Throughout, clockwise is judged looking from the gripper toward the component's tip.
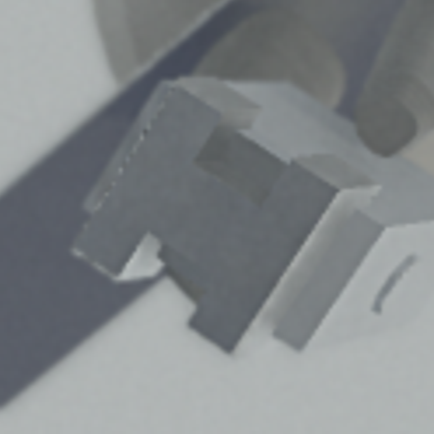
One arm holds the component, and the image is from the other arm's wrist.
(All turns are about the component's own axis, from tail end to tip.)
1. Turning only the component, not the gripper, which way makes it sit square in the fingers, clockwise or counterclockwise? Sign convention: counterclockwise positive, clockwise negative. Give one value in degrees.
18
